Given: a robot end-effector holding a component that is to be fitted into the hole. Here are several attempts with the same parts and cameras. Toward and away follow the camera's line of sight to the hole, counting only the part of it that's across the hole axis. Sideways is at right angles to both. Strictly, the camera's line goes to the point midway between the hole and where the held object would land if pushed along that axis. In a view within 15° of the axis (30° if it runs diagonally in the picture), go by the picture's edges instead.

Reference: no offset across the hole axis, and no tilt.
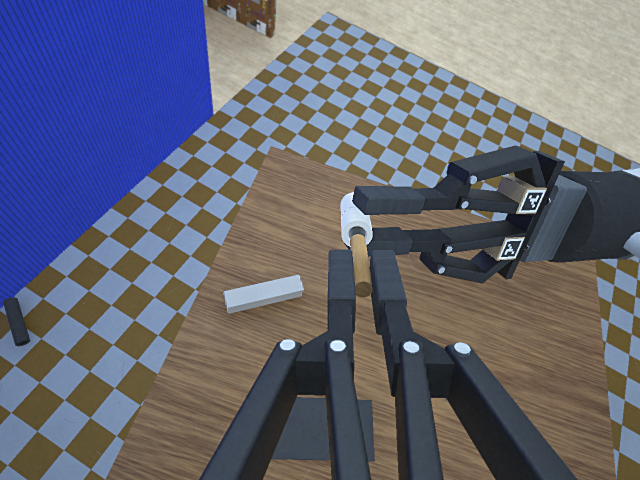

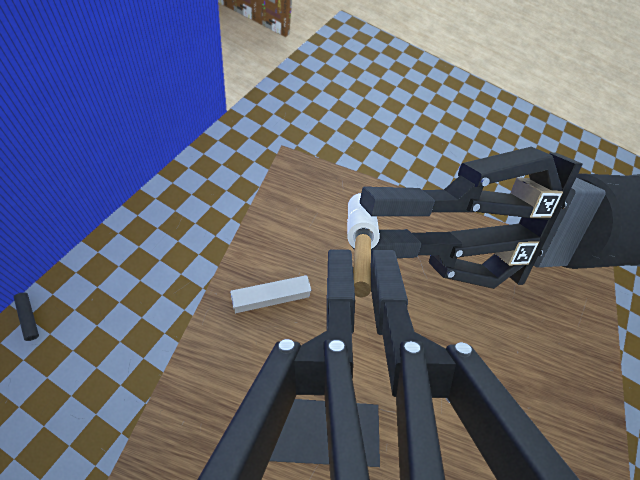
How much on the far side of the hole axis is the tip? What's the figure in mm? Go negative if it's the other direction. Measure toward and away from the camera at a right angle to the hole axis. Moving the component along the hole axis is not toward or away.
1
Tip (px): [363, 241]
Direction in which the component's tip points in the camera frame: [0.11, -0.47, 0.87]

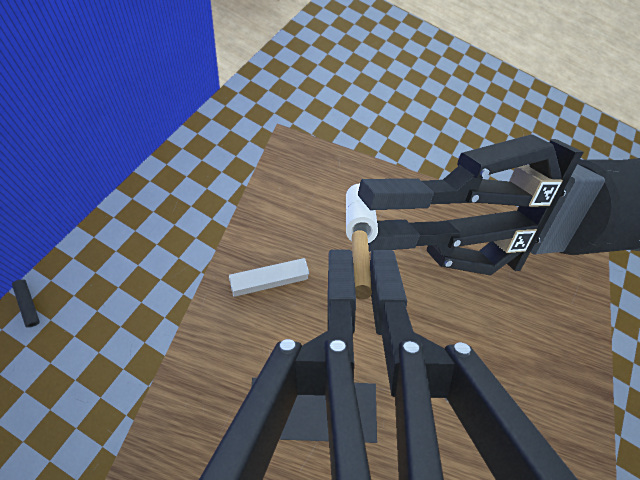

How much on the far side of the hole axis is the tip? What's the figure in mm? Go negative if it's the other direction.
2

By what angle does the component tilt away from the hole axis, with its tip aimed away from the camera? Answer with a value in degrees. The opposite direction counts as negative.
-1
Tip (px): [359, 237]
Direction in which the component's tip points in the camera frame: [0.06, -0.55, 0.83]

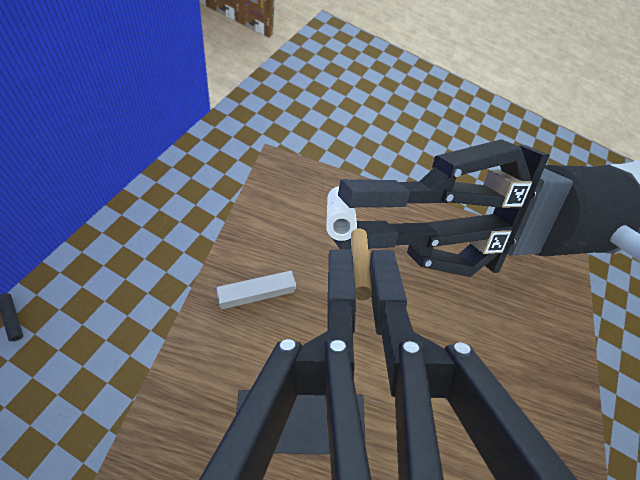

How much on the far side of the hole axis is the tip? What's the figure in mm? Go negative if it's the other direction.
0

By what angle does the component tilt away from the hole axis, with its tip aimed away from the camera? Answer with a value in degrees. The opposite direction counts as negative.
-8
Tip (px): [358, 235]
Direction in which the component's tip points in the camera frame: [0.04, -0.59, 0.81]

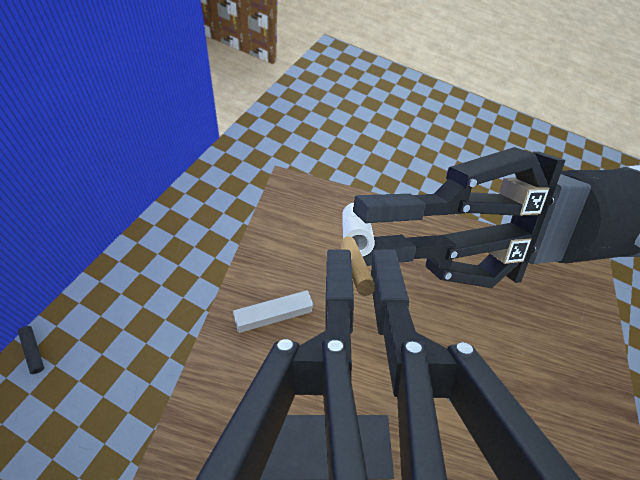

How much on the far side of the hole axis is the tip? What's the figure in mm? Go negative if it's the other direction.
-3
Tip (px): [347, 243]
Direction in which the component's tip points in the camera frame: [-0.12, -0.42, 0.90]

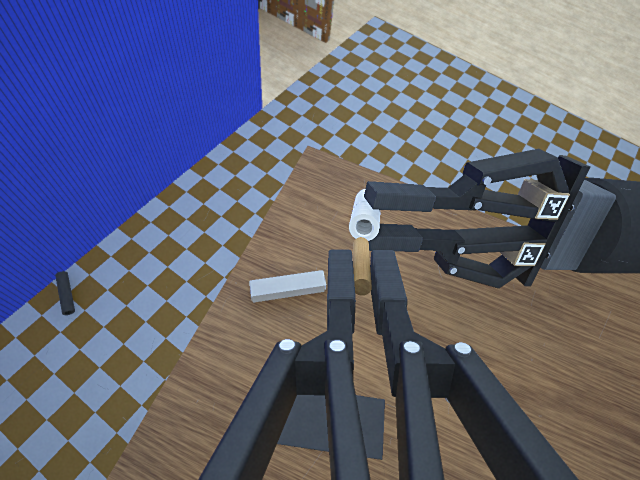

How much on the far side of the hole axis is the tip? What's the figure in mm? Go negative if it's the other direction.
2

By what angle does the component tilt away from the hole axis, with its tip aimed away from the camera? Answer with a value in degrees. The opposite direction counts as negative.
4
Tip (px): [360, 244]
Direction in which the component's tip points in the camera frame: [0.08, -0.41, 0.91]

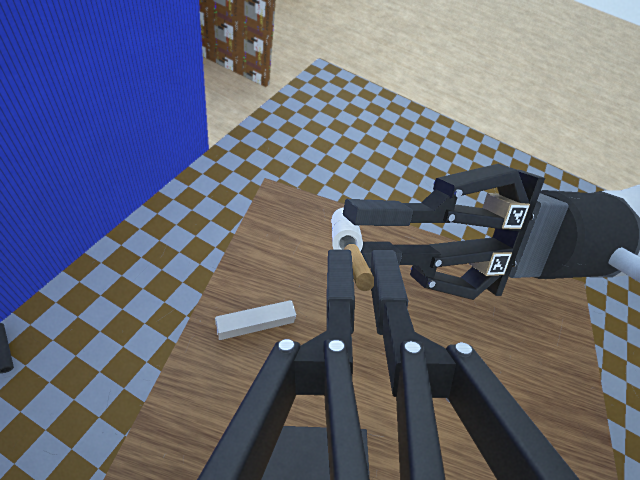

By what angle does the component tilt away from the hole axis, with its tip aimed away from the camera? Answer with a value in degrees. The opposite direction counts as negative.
5
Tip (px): [351, 251]
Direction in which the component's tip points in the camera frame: [-0.06, -0.27, 0.96]

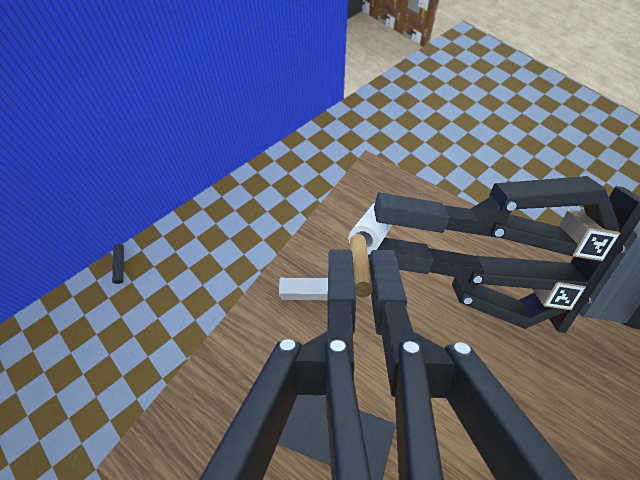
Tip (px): [357, 241]
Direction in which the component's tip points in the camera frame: [0.03, -0.47, 0.88]
